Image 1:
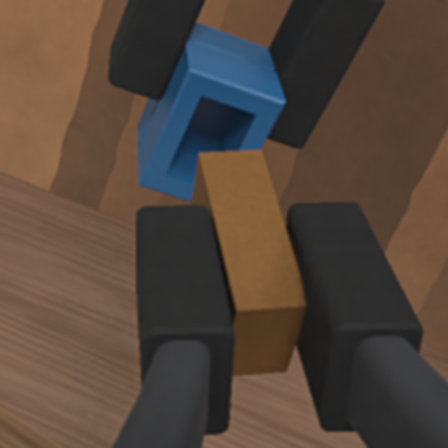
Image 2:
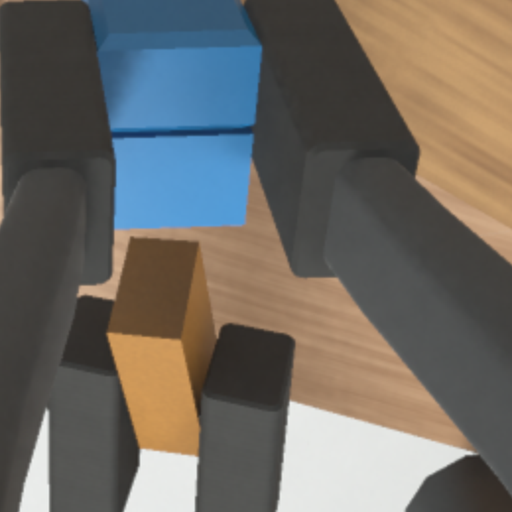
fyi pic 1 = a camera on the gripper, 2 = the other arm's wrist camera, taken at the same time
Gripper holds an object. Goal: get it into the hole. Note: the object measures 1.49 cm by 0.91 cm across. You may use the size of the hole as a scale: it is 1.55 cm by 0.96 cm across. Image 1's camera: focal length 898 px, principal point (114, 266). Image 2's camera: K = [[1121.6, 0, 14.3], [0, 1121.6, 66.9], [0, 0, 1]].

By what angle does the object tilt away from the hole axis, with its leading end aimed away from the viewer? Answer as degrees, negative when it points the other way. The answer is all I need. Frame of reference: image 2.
-14
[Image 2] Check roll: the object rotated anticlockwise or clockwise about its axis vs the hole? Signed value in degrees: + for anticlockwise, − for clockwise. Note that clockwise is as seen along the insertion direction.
18
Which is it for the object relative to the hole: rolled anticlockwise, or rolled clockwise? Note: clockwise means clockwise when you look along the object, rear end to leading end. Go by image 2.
Anticlockwise
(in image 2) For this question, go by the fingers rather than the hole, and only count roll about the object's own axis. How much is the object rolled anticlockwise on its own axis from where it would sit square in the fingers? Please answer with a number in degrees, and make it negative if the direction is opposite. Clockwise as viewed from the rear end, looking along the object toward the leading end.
-3
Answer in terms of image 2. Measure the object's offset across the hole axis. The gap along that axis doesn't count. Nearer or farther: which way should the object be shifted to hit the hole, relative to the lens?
Farther
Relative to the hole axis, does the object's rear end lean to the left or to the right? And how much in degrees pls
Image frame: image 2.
10 degrees right
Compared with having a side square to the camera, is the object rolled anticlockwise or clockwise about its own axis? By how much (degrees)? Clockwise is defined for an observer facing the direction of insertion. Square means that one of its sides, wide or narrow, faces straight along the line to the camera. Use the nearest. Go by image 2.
21 degrees anticlockwise
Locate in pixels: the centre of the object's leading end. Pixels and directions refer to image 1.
(223, 188)
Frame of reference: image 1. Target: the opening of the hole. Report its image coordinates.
(209, 145)
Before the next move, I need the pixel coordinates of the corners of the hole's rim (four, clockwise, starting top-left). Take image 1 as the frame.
(201, 95), (256, 114), (217, 193), (164, 175)
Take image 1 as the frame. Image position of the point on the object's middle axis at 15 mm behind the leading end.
(243, 266)
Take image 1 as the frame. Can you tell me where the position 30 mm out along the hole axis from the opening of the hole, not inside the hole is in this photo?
(225, 249)
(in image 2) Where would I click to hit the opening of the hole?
(156, 172)
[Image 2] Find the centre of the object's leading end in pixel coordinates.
(154, 285)
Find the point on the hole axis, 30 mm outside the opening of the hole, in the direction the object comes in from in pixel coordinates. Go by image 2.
(147, 360)
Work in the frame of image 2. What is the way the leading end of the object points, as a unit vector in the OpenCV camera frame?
[-0.22, -0.73, -0.65]
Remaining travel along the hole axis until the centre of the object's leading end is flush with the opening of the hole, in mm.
16.0 mm
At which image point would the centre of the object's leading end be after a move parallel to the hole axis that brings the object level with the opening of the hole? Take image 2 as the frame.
(159, 180)
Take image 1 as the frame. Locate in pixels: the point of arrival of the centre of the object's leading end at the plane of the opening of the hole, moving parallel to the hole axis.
(214, 138)
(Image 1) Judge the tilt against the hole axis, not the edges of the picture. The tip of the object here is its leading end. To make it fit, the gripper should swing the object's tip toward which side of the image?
Right
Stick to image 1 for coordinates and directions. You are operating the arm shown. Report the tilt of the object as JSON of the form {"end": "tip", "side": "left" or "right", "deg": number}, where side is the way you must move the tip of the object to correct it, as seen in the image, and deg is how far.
{"end": "tip", "side": "right", "deg": 4}
